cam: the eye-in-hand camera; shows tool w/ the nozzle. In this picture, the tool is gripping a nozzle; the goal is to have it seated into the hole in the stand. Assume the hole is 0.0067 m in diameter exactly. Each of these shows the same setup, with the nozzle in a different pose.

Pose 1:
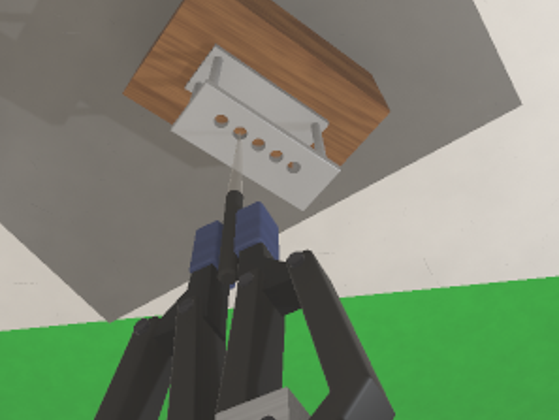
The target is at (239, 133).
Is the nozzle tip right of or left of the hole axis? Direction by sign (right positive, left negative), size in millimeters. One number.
0.0

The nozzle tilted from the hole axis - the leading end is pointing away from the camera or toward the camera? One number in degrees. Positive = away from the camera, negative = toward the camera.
0.0

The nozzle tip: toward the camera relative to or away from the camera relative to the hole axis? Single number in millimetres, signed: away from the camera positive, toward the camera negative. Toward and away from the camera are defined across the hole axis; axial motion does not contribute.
0.0

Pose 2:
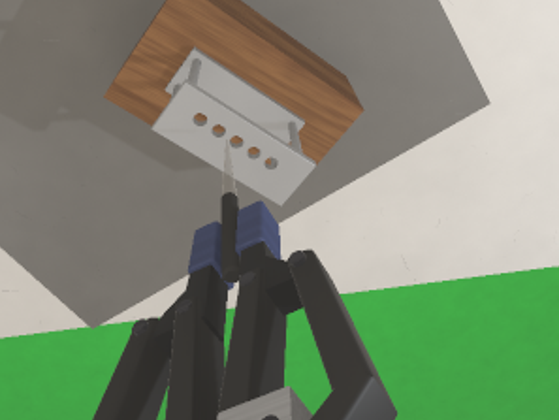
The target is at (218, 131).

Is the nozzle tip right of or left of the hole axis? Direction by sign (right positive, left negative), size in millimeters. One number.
4.2

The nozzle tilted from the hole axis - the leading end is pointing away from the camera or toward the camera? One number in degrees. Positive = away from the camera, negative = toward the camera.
1.5

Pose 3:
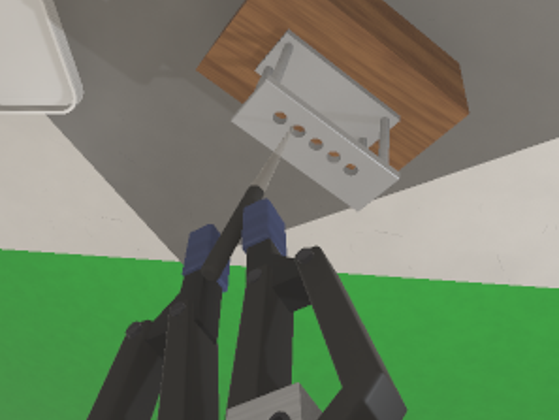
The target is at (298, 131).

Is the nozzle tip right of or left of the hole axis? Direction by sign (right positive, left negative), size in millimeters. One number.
-2.7

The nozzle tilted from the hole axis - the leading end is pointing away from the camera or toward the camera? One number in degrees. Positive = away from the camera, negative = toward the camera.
1.9

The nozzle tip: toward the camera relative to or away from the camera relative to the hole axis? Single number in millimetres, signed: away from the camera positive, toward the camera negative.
-2.6

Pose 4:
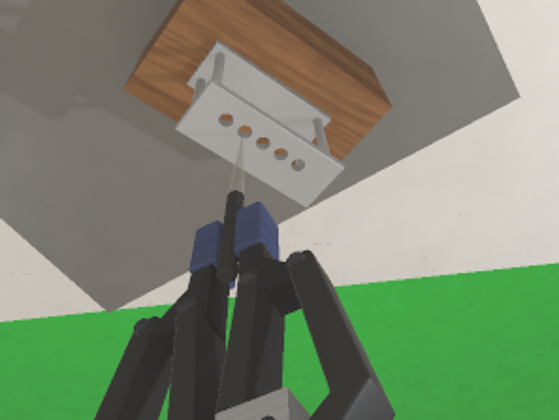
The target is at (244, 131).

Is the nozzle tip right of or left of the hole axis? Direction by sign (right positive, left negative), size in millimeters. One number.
-0.8

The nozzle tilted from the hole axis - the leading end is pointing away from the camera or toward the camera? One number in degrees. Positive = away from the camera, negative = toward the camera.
3.1

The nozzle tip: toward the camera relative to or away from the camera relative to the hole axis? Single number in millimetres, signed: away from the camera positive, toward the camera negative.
2.1
